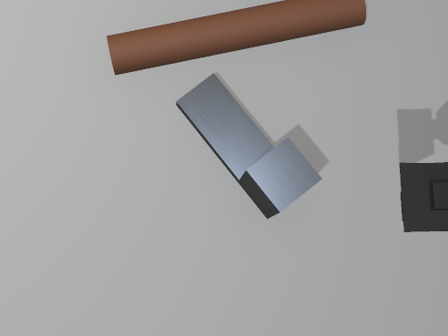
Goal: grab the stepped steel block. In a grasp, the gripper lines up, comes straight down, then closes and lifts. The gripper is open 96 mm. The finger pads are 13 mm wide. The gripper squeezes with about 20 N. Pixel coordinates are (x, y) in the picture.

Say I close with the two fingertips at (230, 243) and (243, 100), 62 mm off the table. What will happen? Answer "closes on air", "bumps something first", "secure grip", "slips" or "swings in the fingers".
slips
